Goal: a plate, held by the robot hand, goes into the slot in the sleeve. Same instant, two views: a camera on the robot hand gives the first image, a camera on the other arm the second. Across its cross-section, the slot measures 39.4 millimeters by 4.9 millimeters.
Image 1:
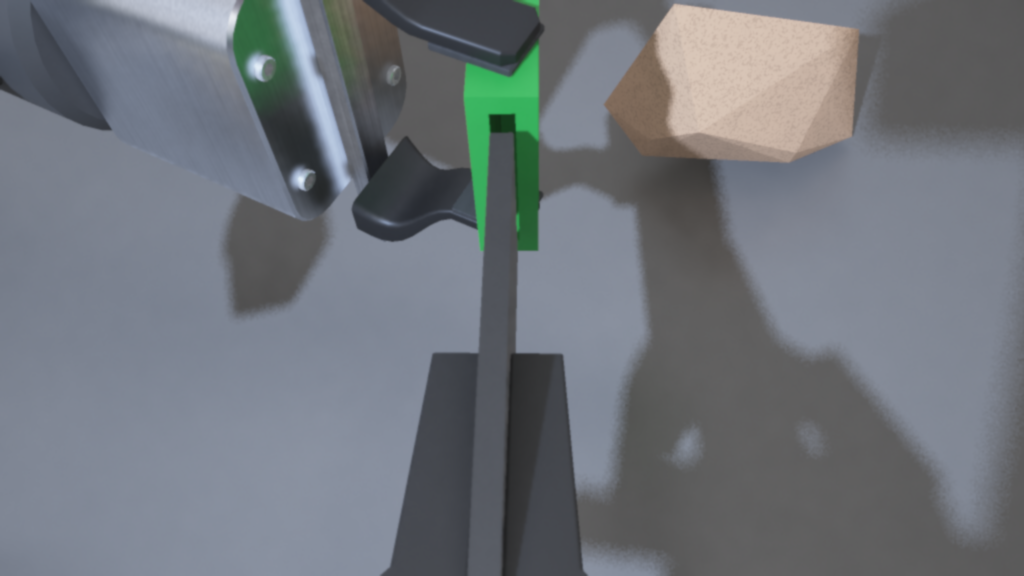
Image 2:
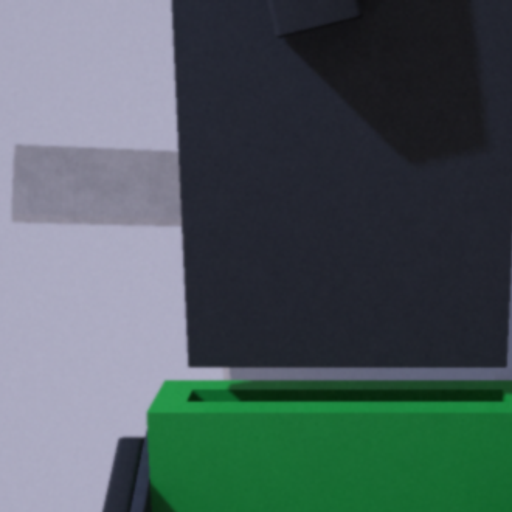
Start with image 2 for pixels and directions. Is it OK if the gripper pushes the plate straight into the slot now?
Yes. It's lined up and straight, so guide it straight in.
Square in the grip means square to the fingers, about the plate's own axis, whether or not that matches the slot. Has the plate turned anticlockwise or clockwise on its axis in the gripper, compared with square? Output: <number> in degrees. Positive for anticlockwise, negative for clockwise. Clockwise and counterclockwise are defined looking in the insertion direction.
0.0
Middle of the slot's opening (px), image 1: x=505, y=183
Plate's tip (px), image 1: x=505, y=199
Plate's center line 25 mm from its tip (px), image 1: x=501, y=307
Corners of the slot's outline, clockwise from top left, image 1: x=488, y=113, x=515, y=113, x=519, y=240, x=497, y=240
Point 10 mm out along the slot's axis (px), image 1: x=504, y=223
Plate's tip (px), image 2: x=347, y=363
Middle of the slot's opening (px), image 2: x=347, y=395
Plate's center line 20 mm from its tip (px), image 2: x=347, y=200
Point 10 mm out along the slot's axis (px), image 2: x=347, y=317
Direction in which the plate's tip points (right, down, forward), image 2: [0.00, 0.96, 0.29]
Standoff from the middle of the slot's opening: 4 mm
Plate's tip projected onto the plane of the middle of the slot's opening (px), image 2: x=347, y=395
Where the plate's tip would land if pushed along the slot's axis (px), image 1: x=505, y=183
